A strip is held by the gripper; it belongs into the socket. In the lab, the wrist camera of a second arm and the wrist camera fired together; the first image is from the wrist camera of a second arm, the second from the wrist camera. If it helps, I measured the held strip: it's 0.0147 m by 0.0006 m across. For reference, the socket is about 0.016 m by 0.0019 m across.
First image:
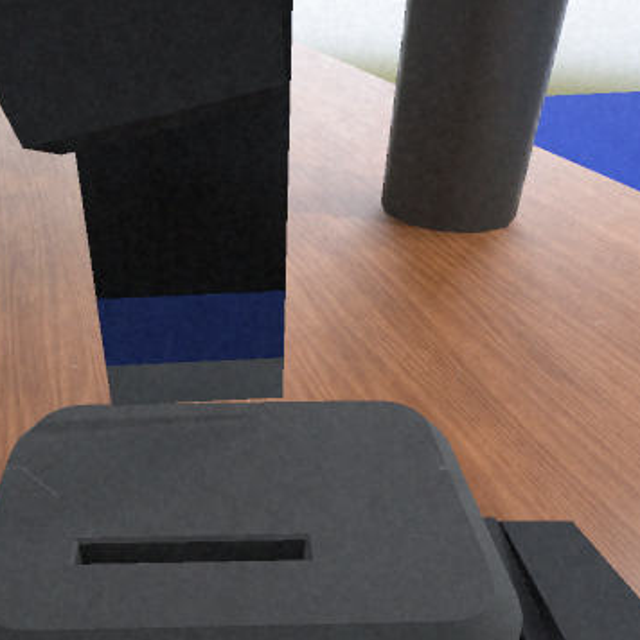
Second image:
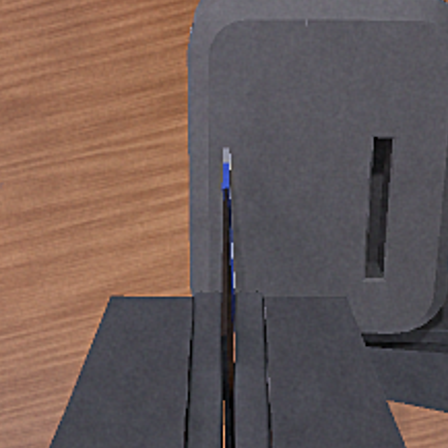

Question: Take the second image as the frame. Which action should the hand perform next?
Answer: Roll the strip 2 deg clockwise, as seen from its back end. Shift the strip 15.3 mm to the right and 3.7 mm away from the viewer. Then push it straight in.
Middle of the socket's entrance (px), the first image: (191, 548)
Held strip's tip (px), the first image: (197, 399)
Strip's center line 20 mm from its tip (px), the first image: (183, 163)
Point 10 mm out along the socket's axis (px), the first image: (185, 433)
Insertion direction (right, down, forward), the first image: [0.00, 0.82, 0.58]
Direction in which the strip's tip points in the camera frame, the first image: [0.02, 0.82, 0.58]
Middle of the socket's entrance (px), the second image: (379, 210)
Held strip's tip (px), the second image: (228, 215)
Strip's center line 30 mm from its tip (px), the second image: (227, 405)
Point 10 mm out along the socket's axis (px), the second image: (397, 254)
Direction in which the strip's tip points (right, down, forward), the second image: [0.00, -0.32, 0.95]
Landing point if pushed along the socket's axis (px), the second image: (228, 208)
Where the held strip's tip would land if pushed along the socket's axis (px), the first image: (198, 416)
